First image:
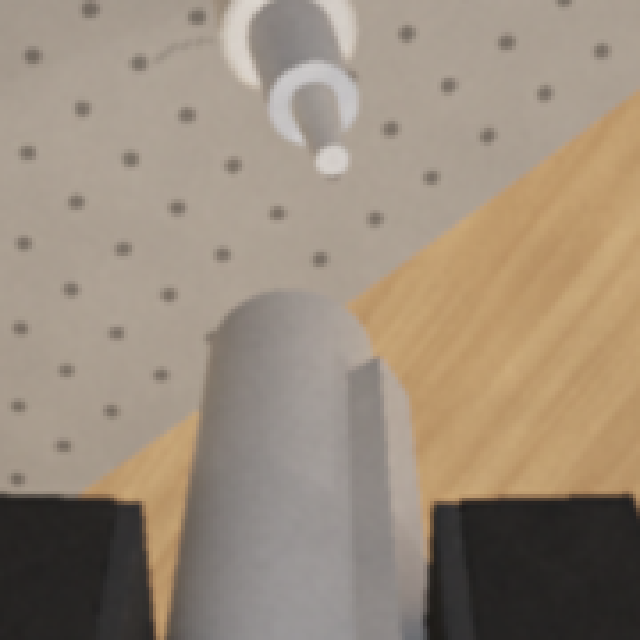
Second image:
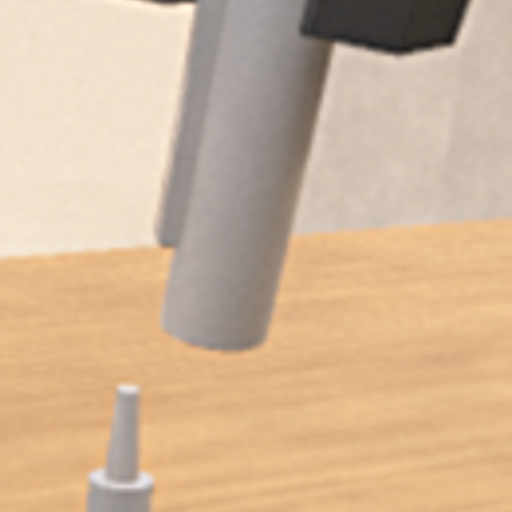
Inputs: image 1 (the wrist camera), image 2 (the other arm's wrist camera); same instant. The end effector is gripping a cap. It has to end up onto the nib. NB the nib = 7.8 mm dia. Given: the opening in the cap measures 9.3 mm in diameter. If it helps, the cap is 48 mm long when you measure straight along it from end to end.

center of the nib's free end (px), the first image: (333, 160)
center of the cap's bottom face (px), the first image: (290, 361)
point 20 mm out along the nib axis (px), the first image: (383, 308)
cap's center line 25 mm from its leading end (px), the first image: (281, 567)
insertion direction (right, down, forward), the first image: [-0.14, -0.44, 0.89]
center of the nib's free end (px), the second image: (128, 388)
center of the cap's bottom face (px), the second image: (212, 330)
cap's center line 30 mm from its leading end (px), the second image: (270, 57)
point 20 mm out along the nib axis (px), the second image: (143, 198)
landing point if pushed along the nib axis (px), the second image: (209, 365)
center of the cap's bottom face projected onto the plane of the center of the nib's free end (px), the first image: (284, 331)

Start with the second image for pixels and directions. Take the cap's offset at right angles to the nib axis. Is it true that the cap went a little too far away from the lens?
Yes

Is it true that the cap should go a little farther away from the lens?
No

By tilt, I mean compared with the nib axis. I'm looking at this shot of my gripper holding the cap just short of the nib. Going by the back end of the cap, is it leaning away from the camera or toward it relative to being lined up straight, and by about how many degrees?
Toward the camera, 8°

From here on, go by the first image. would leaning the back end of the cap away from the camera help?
yes

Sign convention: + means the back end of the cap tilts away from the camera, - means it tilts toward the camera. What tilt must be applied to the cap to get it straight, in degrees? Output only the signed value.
+7
